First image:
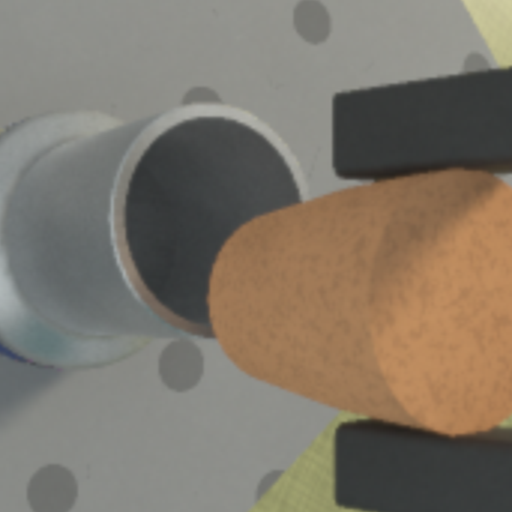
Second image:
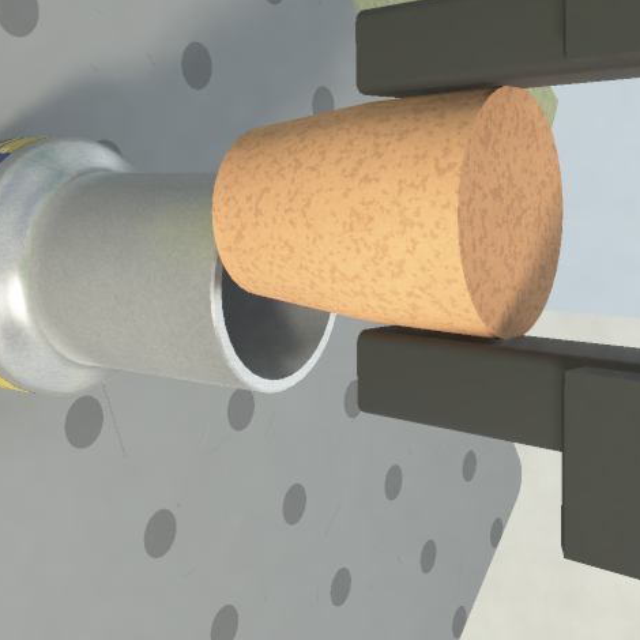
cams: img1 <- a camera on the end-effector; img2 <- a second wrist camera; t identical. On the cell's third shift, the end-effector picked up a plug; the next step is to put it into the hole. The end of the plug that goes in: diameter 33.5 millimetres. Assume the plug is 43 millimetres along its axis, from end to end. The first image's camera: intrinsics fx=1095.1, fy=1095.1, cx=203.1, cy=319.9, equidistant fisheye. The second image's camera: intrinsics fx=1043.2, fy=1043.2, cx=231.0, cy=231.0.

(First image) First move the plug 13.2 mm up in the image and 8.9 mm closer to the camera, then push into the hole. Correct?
Yes. It's already straight, so go ahead.
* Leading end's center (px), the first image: [280, 298]
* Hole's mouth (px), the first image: [218, 220]
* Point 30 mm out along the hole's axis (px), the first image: [333, 206]
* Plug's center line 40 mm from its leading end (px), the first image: [452, 301]
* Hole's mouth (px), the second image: [282, 282]
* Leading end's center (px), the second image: [265, 211]
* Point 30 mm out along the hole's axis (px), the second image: [437, 294]
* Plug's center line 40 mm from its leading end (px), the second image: [491, 212]
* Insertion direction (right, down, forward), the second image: [-0.78, -0.03, 0.62]
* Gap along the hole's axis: 3.3 mm
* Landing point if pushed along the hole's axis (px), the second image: [249, 210]
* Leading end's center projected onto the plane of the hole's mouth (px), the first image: [269, 298]
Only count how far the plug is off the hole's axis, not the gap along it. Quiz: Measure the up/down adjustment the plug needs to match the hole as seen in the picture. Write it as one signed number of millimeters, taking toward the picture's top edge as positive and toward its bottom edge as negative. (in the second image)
-11.9 mm
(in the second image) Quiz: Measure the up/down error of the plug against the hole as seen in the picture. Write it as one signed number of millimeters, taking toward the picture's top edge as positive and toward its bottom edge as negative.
+11.9 mm
